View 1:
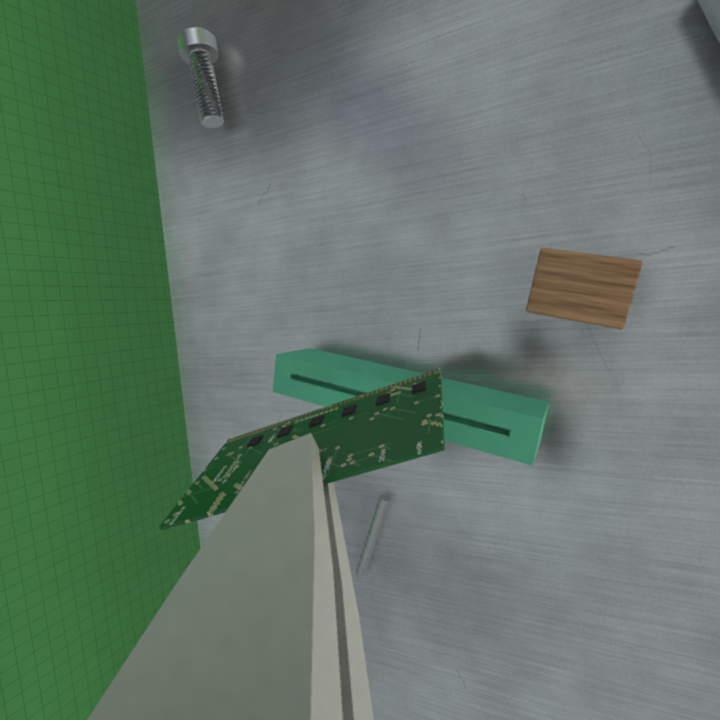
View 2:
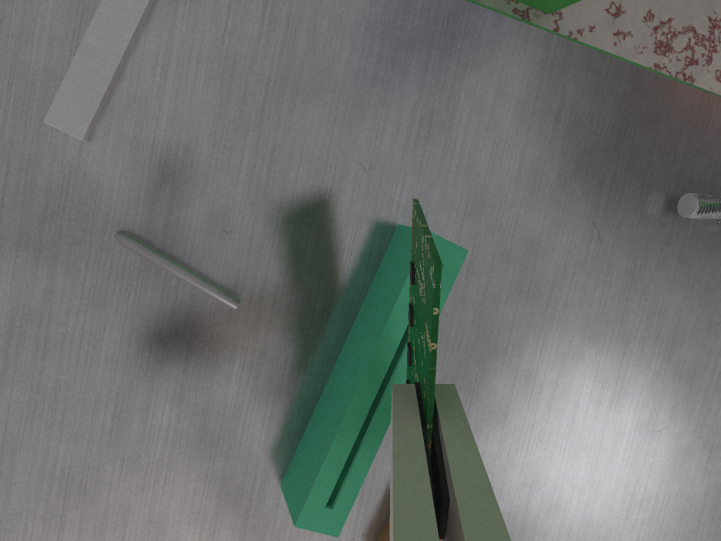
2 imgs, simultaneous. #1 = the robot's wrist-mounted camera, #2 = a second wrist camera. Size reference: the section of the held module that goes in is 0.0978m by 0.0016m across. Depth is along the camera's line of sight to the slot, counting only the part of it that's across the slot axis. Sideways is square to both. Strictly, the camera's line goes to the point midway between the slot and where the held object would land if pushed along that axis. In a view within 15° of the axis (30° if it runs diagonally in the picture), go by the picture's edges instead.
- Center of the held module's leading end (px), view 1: (327, 407)
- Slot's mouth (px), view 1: (387, 401)
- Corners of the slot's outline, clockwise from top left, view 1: (293, 374), (504, 429), (503, 435), (292, 379)
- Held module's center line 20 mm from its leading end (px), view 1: (316, 432)
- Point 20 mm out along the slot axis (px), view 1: (366, 412)
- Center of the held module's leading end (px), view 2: (410, 337)
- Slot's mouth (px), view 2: (384, 385)
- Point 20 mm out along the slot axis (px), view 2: (405, 406)
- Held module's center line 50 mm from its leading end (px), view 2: (425, 430)
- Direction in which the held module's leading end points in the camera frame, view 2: [0.00, -0.37, 0.93]
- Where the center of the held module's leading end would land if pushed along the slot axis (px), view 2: (396, 328)
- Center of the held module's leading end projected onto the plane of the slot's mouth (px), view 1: (341, 401)

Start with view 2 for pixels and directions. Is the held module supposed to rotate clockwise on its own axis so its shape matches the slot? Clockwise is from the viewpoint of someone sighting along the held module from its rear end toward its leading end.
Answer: Yes

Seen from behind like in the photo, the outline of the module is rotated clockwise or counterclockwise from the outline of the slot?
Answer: counterclockwise

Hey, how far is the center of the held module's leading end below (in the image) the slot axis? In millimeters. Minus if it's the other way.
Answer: -21

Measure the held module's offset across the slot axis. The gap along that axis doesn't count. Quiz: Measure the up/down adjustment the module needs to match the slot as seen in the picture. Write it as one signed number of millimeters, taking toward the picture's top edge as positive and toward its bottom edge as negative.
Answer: -21 mm

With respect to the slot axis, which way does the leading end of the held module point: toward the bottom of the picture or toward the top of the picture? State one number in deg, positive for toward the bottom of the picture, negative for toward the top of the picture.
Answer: -12

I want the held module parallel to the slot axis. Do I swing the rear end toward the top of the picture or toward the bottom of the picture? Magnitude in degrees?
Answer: Up, 12°

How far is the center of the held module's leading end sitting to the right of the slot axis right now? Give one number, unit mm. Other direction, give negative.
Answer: 5

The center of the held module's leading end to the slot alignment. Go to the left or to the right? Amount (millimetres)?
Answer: Left, 5 mm

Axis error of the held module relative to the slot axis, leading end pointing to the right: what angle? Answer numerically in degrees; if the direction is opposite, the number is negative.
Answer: 18

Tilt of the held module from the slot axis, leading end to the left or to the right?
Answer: Right
